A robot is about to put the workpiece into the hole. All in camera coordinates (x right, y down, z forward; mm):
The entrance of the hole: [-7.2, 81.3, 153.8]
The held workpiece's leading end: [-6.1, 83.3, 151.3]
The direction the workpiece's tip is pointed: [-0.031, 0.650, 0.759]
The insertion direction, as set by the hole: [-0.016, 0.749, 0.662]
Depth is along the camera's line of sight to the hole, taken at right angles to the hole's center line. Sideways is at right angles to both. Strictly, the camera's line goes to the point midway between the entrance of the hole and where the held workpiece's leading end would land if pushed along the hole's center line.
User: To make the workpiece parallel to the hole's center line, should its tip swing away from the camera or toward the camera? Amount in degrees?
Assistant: Toward, 8°
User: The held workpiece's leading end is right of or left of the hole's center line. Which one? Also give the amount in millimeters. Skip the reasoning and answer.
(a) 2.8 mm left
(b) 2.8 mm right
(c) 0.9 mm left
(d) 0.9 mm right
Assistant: d
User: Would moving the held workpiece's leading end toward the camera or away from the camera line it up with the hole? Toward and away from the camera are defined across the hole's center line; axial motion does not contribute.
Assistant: Away
